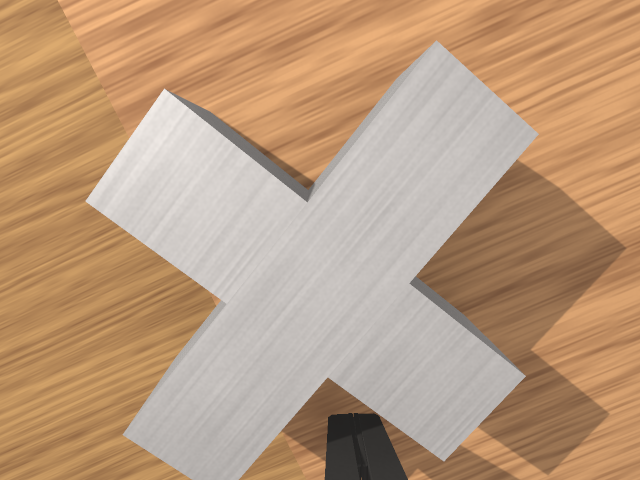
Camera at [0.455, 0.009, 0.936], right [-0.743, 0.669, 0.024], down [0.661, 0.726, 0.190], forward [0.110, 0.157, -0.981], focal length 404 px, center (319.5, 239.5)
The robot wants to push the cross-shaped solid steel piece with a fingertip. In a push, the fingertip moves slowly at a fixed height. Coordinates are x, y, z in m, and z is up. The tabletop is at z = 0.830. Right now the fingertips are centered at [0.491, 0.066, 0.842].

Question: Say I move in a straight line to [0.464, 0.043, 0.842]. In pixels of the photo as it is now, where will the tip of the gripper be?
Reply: [374, 288]

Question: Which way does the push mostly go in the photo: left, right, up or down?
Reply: up

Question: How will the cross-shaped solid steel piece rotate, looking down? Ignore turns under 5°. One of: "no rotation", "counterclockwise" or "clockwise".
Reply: counterclockwise
